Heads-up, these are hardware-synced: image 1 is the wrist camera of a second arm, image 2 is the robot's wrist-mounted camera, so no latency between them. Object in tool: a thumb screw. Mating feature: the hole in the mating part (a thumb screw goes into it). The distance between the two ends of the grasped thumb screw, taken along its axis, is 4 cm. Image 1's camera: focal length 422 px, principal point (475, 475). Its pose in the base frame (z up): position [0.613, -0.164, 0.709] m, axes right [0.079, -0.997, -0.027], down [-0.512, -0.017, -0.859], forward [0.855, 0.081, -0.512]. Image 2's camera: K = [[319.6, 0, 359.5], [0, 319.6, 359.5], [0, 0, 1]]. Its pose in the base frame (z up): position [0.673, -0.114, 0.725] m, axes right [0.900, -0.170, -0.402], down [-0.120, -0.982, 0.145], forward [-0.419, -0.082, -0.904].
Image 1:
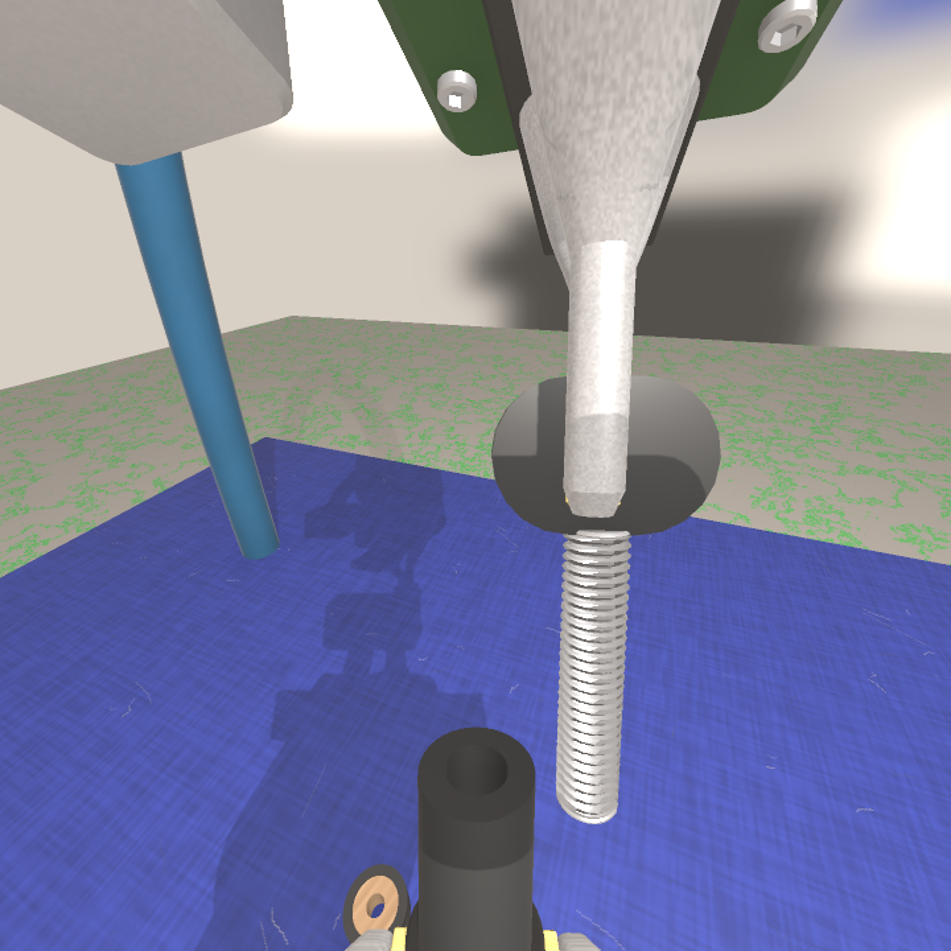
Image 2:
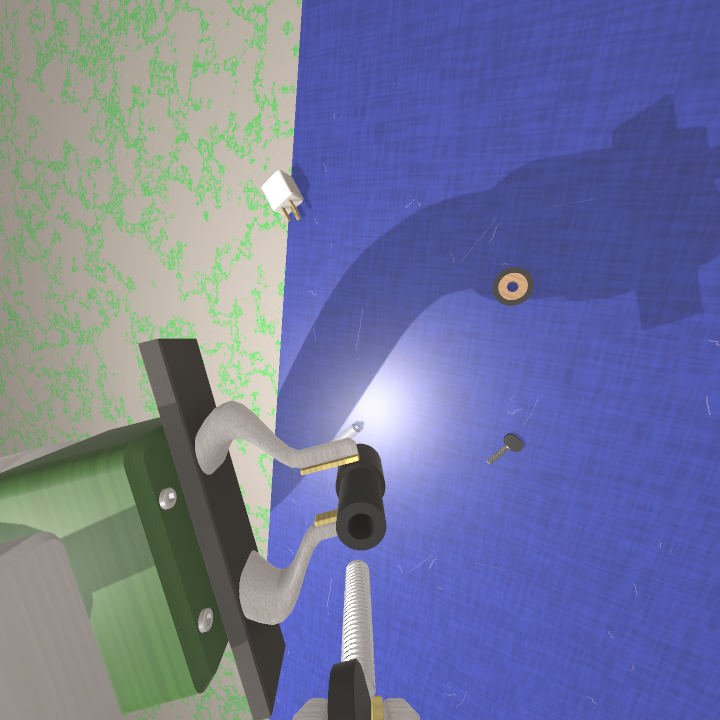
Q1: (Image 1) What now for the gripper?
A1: Move the thumb screw 11.0 mm left and 2.1 mm farther from the camera. Then slide it straight in.
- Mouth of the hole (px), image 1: (476, 768)
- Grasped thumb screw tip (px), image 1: (586, 797)
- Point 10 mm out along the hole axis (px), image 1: (477, 679)
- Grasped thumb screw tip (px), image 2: (357, 570)
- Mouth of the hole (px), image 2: (361, 526)
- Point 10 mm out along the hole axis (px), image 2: (361, 554)
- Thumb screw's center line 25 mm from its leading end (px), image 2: (357, 680)
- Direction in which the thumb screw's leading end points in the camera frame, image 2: [-0.01, -0.08, 1.00]
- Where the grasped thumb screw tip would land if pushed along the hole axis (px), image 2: (357, 569)
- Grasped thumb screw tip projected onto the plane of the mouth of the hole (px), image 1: (585, 799)

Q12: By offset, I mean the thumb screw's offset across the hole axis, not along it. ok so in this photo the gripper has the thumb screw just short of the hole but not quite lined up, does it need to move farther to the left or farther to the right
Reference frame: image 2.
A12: farther to the right

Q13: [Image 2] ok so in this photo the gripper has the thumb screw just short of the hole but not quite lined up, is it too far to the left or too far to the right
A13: too far to the left
